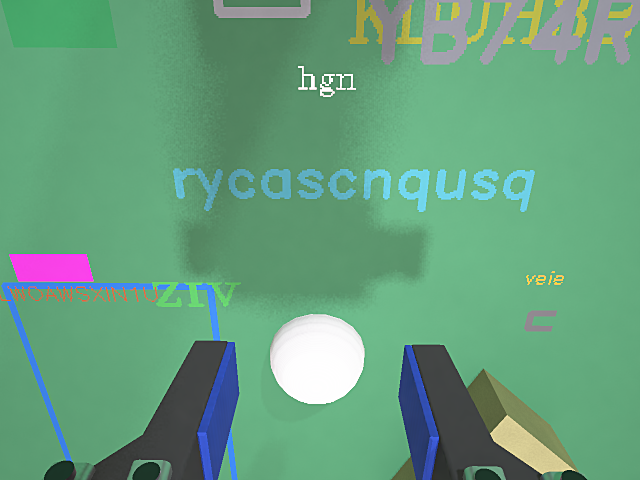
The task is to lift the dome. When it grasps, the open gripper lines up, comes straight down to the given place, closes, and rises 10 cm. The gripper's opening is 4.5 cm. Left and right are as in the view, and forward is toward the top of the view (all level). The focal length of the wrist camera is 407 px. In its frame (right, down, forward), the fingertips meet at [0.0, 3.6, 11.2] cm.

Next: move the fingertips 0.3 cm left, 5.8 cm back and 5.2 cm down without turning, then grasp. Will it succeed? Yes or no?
No

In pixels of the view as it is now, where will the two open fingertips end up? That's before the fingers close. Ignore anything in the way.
[264, 386] and [363, 388]

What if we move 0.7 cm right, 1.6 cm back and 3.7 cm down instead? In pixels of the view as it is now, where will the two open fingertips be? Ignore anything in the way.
[278, 333] and [399, 335]

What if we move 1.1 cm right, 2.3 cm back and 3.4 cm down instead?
[290, 353] and [410, 355]

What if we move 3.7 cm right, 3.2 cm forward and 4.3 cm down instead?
[362, 207] and [494, 209]

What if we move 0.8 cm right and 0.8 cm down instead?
[271, 348] and [425, 351]

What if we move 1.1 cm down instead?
[244, 343] and [394, 345]

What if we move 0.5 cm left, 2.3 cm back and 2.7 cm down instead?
[243, 364] and [368, 367]

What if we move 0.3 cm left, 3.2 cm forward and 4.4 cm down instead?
[245, 204] and [377, 207]
